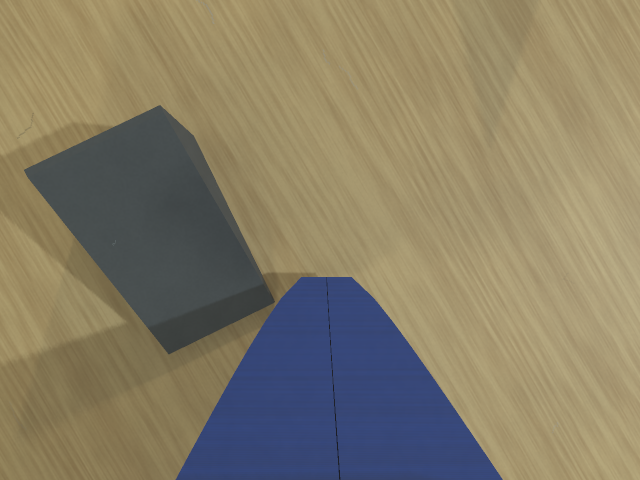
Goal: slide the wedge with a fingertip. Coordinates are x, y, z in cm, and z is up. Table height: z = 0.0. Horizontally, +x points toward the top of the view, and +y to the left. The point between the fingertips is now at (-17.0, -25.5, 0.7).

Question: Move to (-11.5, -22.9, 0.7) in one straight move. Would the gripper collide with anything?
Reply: Yes.
